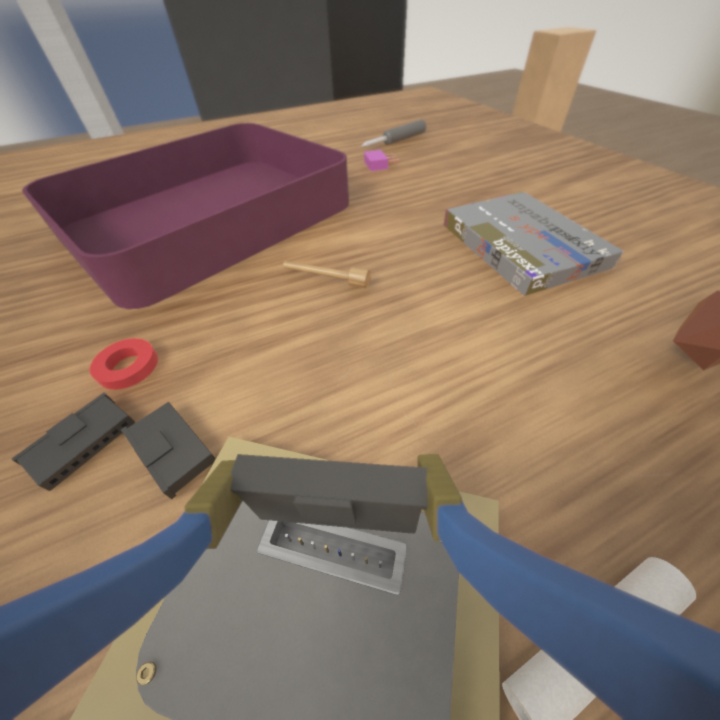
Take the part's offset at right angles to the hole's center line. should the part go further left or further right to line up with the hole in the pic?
further left

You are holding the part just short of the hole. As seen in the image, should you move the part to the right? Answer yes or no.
No

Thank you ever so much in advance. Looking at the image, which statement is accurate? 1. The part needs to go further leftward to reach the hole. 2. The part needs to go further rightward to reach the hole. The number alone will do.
1

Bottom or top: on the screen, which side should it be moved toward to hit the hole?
bottom

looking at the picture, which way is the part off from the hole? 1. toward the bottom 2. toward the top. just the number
2

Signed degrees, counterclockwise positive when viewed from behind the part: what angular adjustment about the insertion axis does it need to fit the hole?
-9

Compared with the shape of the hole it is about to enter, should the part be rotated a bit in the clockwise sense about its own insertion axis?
Yes

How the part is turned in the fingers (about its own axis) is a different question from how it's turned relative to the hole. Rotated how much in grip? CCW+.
-7°

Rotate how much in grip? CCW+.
+7°

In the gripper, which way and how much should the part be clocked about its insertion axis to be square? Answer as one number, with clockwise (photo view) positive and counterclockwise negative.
-7°

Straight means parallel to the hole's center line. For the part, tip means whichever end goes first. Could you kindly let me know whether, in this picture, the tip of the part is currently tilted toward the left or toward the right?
The tip is tilted toward the right.

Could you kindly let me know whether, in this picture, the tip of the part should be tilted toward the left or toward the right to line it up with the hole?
The tip should be tilted toward the left.

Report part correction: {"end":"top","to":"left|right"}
{"end":"top","to":"right"}
